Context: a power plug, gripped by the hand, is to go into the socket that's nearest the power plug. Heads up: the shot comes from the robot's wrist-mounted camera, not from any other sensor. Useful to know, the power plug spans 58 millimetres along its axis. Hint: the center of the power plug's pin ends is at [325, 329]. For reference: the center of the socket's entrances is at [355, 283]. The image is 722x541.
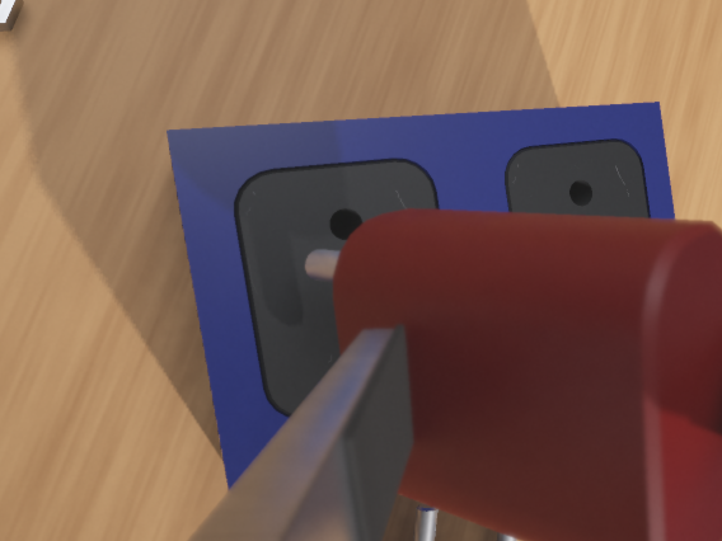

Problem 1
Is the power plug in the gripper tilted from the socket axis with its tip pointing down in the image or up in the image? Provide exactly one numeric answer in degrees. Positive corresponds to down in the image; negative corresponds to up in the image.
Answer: -4
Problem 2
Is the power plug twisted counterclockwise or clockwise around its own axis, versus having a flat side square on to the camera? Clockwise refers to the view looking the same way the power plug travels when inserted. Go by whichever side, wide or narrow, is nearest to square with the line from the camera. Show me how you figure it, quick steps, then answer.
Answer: Across its tip, its midline runs from [314, 249] to [336, 405]
Square to the camera, that would run from [347, 251] to [302, 411]
So it's rolled about 27° counterclockwise
Answer: counterclockwise
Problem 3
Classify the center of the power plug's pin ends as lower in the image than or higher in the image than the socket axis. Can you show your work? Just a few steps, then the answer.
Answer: Tip at [325, 329], socket at [355, 283]
Gap along the axis ≈ 9.2 mm
Pushed straight in, it lands at [315, 324]
Its miss has a component of 39.3 px down in the image
Scale that way ≈ 6.41 px/mm
Offset = 39.3 / 6.41 = 6.1 mm
Answer: lower
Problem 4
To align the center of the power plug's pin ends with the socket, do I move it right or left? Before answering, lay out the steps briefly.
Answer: Tip at [325, 329], socket at [355, 283]
Gap along the axis ≈ 9.2 mm
Pushed straight in, it lands at [315, 324]
Its miss has a component of 40.3 px left
Scale that way ≈ 6.7 px/mm
Offset = 40.3 / 6.7 = 6.0 mm
Answer: right
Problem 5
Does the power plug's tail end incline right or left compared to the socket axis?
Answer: right
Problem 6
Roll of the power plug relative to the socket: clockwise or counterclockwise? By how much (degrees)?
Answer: counterclockwise, 2°
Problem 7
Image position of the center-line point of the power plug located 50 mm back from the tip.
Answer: [633, 392]
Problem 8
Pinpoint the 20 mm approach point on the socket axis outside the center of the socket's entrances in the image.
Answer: [388, 288]
